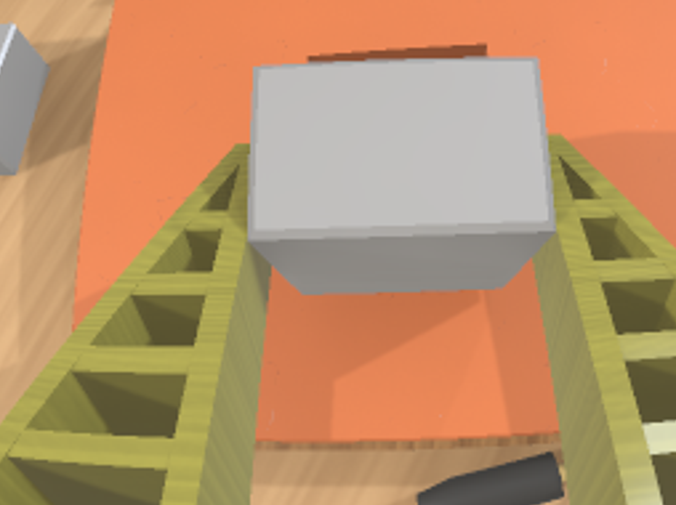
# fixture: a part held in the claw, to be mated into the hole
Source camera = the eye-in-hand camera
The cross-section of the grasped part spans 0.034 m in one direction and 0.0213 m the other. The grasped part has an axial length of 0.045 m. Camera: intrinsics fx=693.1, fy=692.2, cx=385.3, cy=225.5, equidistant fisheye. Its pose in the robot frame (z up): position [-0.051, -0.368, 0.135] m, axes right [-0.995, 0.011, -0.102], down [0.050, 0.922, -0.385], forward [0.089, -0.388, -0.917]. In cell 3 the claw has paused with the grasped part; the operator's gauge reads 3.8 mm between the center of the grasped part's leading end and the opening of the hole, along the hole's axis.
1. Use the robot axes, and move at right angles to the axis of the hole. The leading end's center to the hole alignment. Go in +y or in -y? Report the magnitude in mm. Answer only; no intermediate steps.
-y, 27 mm
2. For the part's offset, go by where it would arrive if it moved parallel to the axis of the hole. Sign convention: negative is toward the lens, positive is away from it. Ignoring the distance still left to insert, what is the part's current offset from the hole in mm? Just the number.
-27
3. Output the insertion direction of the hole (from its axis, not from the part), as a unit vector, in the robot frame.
[0.00, -0.11, -0.99]
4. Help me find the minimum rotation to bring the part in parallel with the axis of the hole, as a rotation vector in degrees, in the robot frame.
[3, 4, 0]
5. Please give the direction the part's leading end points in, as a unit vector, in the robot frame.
[0.07, -0.16, -0.98]
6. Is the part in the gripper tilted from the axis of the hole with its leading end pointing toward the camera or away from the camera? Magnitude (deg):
away, 4°
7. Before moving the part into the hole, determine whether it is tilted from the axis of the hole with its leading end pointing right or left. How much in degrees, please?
left, 4°
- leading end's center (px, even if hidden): (400, 231)
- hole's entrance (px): (397, 100)
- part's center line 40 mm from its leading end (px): (398, 154)
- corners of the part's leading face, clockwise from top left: (308, 181), (489, 175), (495, 284), (308, 290)
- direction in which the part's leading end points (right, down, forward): [0.02, 0.24, 0.97]
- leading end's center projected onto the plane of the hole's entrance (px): (402, 237)
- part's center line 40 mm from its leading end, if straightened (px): (373, 138)
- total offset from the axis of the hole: 27 mm
